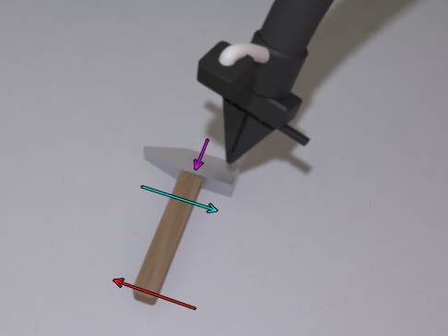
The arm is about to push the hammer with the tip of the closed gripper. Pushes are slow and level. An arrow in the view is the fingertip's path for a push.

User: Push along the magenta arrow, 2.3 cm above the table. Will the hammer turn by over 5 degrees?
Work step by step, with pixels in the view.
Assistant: The push goes from [207, 139] to [195, 168].
In the view, it goes mostly down.
The center of mass is at [195, 175]. Projected to the push's height, it's at [196, 170].
The push's line passes through the center of mass.
Pushing down, through the center of mass, slides it with almost no turn.
Answer: No
